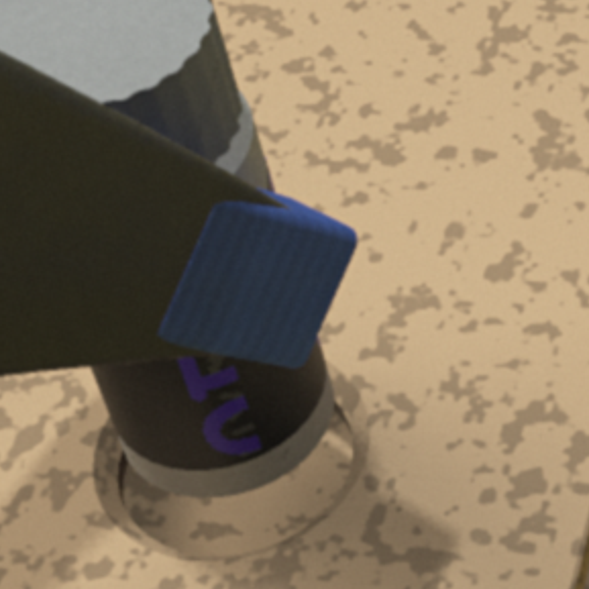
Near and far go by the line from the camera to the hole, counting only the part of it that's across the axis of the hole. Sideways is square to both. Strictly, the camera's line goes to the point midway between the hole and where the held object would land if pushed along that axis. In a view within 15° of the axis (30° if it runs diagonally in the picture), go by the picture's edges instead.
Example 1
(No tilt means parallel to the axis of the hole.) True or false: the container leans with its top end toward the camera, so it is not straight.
False
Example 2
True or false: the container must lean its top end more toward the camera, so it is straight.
True
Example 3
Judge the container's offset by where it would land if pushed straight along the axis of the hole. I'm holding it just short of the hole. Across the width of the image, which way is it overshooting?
To the right.
